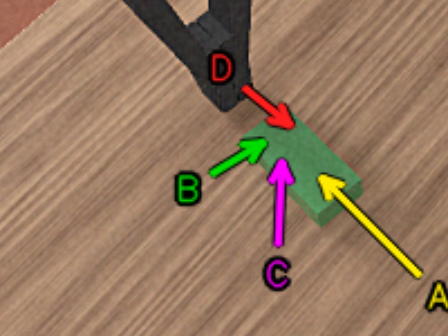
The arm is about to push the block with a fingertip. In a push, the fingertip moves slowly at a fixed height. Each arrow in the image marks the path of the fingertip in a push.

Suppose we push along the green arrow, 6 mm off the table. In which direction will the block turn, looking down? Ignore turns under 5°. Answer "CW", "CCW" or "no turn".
CW
